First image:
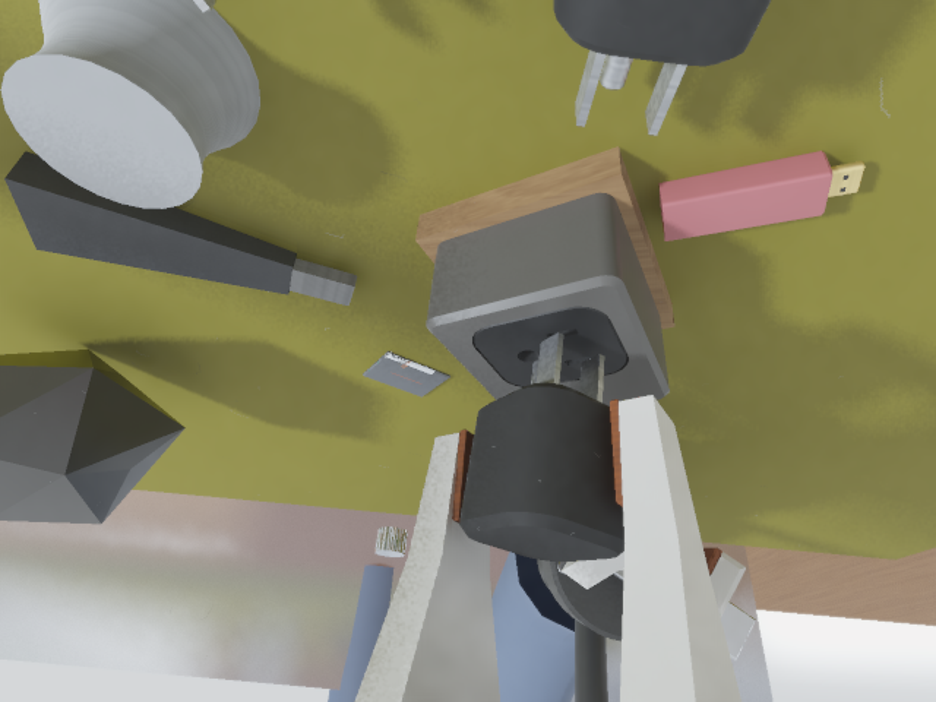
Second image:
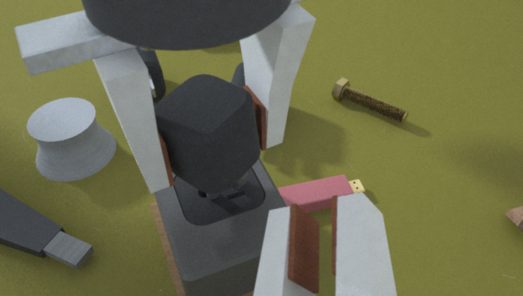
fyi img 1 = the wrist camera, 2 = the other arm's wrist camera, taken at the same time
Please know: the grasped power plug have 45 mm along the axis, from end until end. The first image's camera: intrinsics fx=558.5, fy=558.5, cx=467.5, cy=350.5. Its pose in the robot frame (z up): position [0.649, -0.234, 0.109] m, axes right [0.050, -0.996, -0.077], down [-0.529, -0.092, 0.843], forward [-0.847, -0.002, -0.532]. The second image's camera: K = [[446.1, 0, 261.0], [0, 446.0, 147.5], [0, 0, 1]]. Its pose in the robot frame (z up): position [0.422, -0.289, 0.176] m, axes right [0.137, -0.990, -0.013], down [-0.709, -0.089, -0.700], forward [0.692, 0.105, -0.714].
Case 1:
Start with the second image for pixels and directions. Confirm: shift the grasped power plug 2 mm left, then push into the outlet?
No. Tilt the grasped power plug's tail end 5° right, pivoting on its tip. Roll it 29° clockwise, as seen from its tail end. Then make that move, and push it straight in.
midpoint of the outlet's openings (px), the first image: [550, 351]
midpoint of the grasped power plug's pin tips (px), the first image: [558, 355]
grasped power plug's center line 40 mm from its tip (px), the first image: [542, 521]
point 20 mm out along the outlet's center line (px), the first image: [551, 426]
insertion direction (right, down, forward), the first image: [0.08, -0.84, 0.53]
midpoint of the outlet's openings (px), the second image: [218, 187]
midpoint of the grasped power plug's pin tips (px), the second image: [222, 185]
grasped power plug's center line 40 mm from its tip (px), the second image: [203, 113]
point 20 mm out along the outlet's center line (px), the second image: [214, 153]
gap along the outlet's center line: 1 mm
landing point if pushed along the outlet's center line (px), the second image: [223, 187]
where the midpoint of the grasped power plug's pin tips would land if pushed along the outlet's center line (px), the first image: [558, 351]
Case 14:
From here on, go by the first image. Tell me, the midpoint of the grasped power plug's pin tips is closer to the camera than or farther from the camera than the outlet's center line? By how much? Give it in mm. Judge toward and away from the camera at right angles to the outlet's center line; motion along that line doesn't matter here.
0 mm
